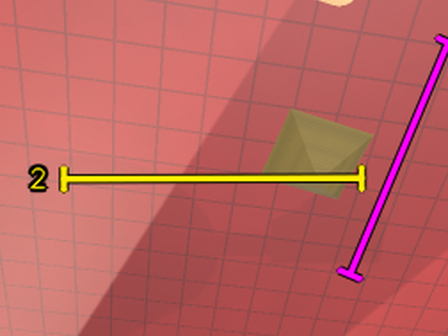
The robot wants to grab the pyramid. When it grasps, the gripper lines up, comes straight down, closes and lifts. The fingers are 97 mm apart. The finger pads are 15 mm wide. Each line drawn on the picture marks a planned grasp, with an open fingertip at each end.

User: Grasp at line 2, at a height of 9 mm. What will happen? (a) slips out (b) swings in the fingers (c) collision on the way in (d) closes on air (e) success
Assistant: a
